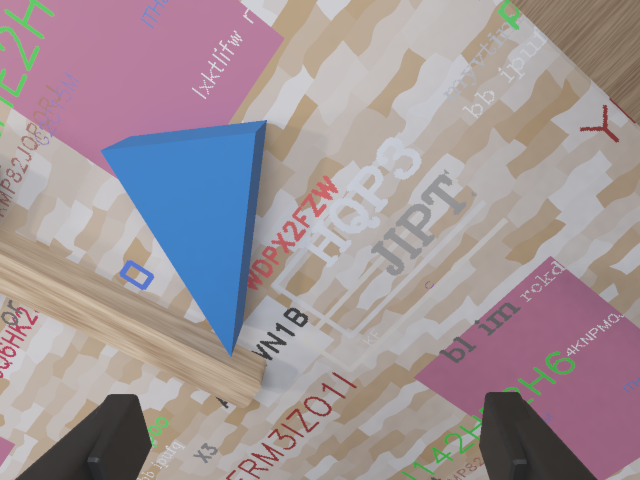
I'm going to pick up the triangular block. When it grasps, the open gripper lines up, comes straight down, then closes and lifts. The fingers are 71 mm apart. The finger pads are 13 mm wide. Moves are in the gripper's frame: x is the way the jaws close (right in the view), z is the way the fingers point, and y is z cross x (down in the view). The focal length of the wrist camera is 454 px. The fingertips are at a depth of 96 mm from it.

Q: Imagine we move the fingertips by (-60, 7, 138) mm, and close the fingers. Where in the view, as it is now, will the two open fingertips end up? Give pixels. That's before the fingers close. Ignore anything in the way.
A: (142, 220) and (280, 215)

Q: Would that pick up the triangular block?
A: Yes

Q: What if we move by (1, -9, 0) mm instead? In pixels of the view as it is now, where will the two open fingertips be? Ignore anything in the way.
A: (140, 388) and (489, 385)
